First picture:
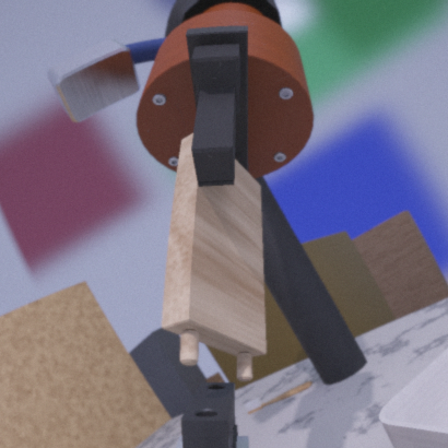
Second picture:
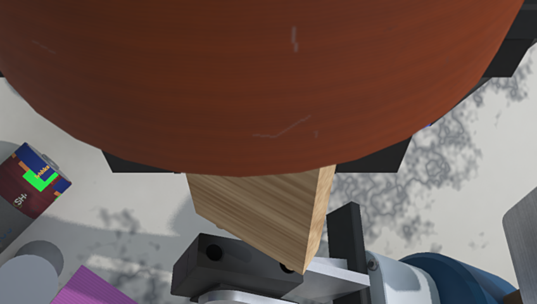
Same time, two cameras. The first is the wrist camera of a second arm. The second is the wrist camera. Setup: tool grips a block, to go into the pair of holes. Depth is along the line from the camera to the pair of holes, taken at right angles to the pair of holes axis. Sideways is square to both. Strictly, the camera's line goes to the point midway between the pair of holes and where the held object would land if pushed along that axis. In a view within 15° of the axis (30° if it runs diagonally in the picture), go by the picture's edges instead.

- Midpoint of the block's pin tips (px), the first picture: [219, 372]
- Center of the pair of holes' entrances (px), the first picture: [211, 398]
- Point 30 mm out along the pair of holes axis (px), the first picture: [209, 284]
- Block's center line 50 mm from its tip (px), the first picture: [221, 219]
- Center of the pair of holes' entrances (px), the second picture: [252, 258]
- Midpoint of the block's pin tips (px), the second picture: [256, 243]
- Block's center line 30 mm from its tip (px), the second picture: [254, 195]
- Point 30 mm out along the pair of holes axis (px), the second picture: [297, 217]
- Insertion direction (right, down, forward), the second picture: [-0.42, 0.51, 0.75]
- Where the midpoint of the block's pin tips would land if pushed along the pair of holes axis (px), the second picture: [247, 251]
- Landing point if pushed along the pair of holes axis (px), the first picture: [220, 396]
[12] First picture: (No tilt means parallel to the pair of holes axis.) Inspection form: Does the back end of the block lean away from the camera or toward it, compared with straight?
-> The back end leans 25° away from the camera.
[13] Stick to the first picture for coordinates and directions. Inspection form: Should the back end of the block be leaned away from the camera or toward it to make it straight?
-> The back end should be leaned 25° toward the camera.
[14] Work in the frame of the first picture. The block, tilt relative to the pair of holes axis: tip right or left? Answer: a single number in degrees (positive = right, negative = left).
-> -1
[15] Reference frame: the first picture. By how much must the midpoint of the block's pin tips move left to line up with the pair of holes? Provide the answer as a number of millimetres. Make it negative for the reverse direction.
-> 2
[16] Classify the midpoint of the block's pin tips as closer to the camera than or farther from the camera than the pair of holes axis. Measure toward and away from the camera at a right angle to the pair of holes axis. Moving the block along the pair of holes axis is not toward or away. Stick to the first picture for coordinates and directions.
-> Farther
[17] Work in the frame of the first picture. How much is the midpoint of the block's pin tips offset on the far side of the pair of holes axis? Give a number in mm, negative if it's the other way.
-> 1
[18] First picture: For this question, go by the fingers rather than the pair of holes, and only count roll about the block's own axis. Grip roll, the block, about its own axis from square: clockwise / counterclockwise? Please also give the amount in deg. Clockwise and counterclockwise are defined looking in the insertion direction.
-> Clockwise, 32 degrees
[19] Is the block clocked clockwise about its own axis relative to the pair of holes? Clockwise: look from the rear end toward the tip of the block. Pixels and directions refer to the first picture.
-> Yes
